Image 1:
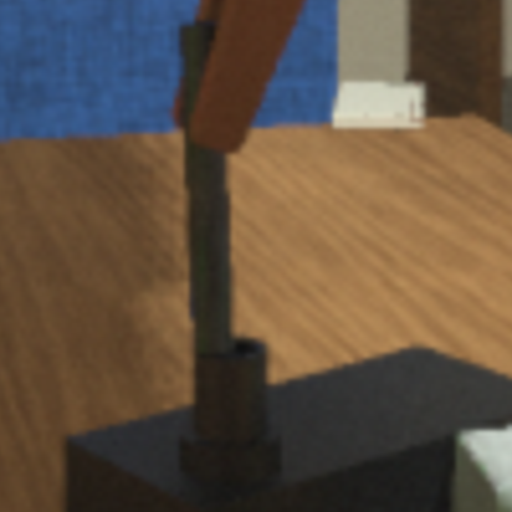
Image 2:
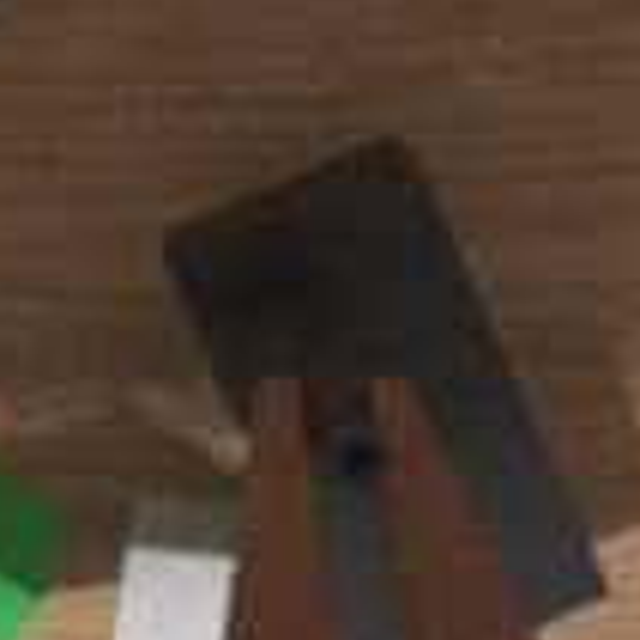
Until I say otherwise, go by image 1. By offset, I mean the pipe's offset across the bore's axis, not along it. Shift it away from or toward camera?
Away
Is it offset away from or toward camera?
Toward
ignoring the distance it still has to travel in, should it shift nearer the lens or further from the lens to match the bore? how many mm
further from the lens, 2.6 mm
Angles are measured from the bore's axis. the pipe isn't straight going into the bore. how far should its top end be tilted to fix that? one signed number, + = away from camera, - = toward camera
-4°
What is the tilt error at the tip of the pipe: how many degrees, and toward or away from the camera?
4° toward the camera
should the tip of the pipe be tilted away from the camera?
yes
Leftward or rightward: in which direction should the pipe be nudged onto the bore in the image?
Rightward
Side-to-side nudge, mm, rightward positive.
2.5 mm
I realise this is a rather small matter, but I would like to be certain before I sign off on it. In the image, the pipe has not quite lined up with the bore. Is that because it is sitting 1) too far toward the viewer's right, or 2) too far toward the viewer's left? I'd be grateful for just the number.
2
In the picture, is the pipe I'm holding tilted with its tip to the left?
No
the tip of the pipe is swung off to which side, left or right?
right
